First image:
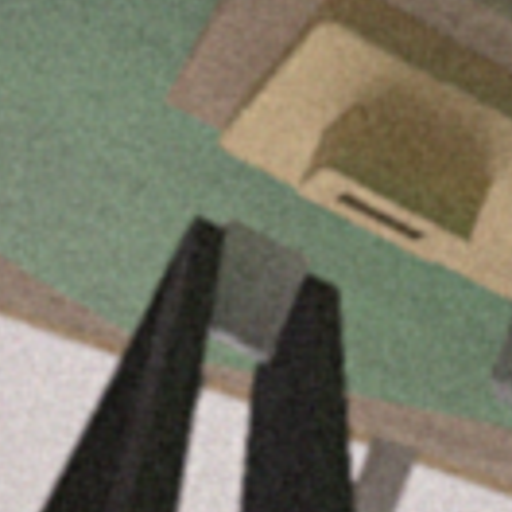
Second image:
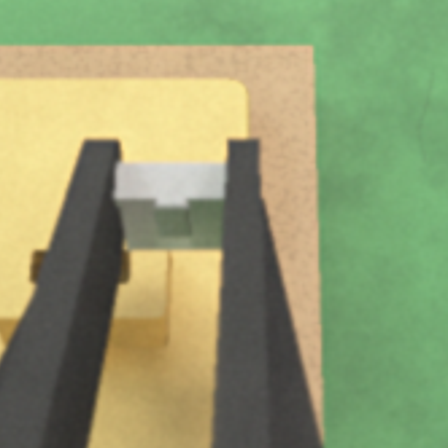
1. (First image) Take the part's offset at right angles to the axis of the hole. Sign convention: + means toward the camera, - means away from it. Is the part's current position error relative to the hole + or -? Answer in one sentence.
The error is +.
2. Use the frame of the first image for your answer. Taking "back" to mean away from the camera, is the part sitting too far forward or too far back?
too far forward
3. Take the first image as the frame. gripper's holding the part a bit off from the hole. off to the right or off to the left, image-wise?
to the left
